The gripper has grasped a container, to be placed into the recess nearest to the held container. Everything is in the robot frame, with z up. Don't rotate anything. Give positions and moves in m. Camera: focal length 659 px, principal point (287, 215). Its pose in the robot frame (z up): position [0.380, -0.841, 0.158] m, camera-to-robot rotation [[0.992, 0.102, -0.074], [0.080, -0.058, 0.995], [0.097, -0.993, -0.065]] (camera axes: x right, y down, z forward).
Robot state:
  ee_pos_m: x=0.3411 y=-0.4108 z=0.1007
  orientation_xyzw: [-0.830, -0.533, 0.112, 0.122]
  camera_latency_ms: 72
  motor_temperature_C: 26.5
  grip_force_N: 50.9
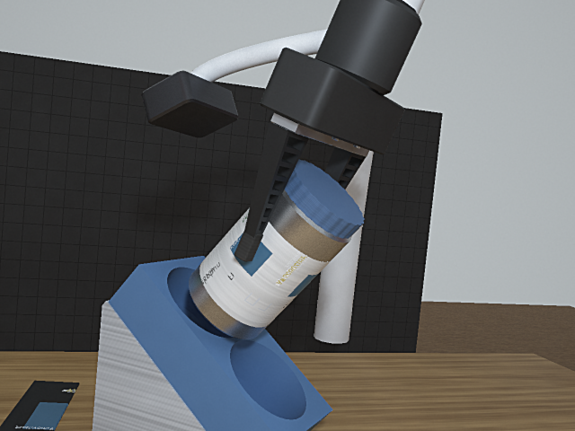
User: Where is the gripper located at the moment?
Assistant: x=0.3411 y=-0.4108 z=0.1007
